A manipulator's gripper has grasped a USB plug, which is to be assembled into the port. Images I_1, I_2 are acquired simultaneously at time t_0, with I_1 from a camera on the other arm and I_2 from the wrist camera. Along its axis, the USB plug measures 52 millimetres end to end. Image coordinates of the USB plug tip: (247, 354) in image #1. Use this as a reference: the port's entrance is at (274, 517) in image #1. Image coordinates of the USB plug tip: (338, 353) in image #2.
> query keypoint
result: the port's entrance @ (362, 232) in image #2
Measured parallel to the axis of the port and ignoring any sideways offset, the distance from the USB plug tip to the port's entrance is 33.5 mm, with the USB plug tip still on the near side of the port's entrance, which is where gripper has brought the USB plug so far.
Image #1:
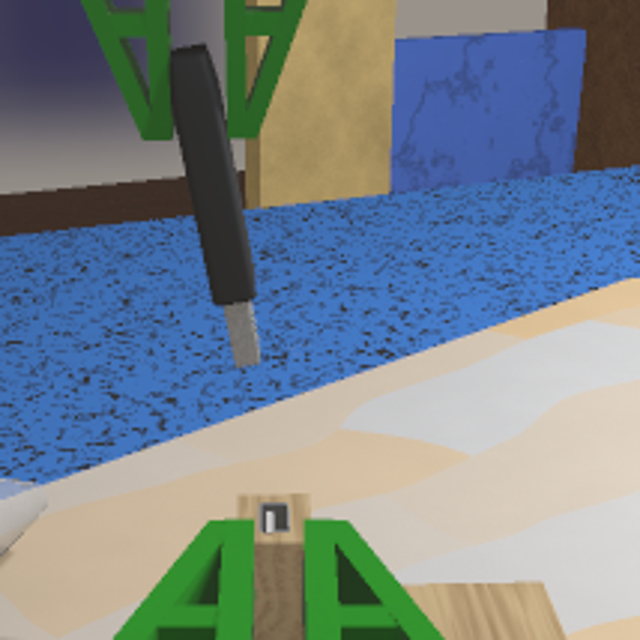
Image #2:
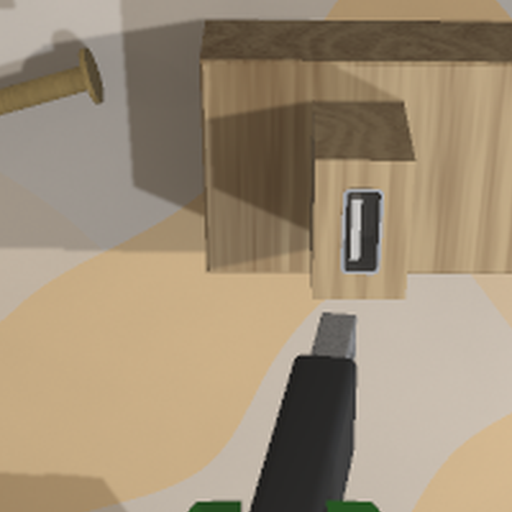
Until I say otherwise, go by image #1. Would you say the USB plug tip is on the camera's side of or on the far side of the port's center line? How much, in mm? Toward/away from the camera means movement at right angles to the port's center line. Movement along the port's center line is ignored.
1.3 mm to the camera's side

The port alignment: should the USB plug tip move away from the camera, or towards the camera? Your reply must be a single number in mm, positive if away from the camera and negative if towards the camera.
1.3

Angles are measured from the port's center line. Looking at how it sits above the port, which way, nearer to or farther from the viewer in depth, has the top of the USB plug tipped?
Toward the viewer

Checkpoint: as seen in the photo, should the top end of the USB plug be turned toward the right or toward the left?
right

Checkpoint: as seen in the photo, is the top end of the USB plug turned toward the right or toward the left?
left

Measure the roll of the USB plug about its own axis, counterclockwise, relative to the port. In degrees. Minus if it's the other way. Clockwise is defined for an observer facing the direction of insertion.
0
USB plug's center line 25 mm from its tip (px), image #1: (220, 217)
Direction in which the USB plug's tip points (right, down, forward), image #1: [0.17, 0.83, 0.53]
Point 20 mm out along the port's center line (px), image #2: (368, 295)
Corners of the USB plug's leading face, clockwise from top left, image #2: (321, 311), (357, 314), (354, 393), (320, 389)
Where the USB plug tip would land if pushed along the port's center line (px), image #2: (331, 240)
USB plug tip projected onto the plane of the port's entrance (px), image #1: (250, 520)
